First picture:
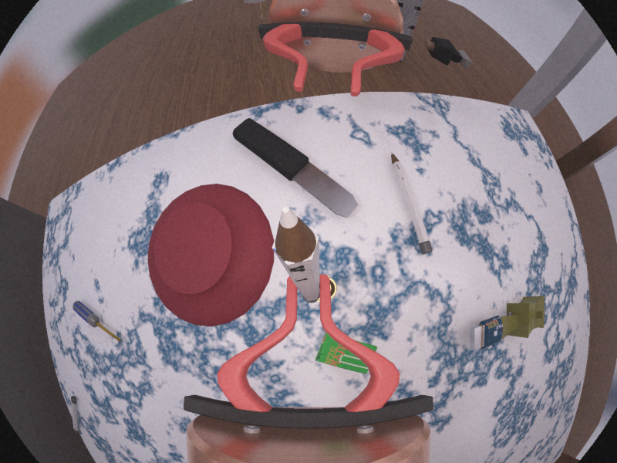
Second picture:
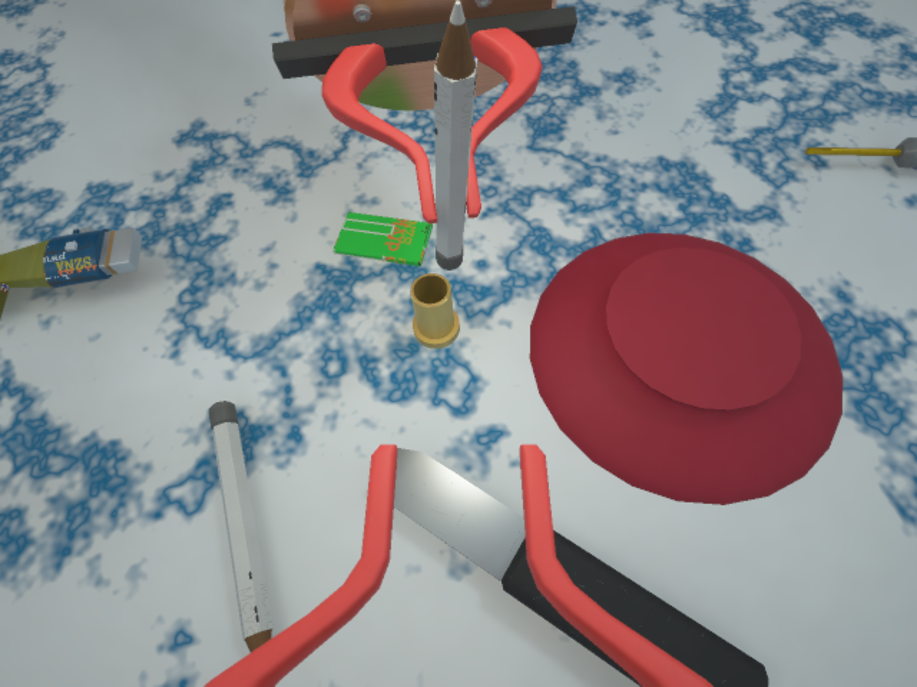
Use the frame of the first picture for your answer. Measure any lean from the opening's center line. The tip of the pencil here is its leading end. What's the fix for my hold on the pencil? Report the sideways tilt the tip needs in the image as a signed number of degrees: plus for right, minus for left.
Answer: -3°
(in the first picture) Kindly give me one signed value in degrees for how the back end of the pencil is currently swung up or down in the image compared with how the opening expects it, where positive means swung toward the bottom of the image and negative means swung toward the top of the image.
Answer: -9°
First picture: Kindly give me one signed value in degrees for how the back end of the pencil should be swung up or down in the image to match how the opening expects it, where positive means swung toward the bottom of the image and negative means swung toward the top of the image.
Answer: +9°
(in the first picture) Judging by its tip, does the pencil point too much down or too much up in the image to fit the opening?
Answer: down
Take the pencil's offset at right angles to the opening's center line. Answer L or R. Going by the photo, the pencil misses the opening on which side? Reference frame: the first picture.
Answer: L
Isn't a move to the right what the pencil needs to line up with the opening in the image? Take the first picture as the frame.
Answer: Yes
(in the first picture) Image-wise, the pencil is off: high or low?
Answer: Low
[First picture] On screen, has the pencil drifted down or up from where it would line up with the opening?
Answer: Down
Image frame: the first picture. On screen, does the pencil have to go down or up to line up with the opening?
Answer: Up
